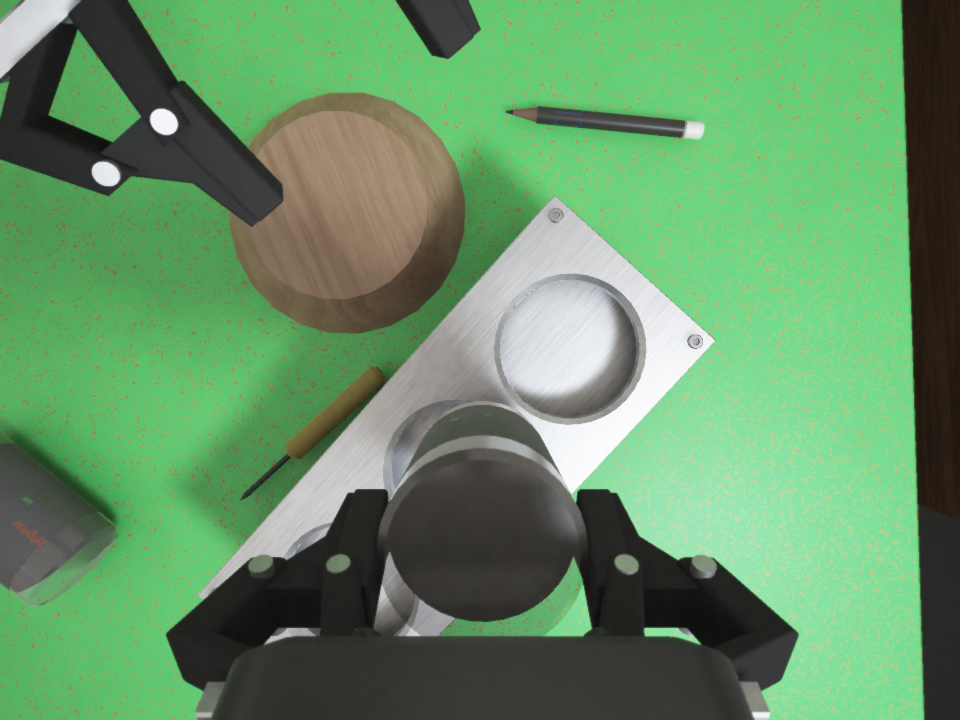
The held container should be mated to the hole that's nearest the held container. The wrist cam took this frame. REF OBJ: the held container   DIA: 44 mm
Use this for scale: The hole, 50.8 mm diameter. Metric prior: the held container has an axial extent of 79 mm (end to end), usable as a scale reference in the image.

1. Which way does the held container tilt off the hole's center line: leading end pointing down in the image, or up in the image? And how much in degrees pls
1 deg up
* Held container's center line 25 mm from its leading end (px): [482, 484]

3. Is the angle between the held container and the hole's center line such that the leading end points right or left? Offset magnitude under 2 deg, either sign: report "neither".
Left
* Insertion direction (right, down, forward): [0.04, -0.05, 1.00]
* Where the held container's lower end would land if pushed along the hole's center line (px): [484, 454]

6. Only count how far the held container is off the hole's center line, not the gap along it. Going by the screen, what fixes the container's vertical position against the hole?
Bring it lower

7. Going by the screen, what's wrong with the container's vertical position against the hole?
It's high
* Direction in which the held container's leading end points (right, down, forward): [0.00, -0.06, 1.00]
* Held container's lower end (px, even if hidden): [482, 464]

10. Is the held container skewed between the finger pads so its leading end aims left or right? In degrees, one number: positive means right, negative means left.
0
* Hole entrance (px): [456, 473]

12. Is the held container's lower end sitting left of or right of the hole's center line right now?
Right

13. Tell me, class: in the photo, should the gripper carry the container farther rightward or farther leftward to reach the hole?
It should carry it farther leftward.
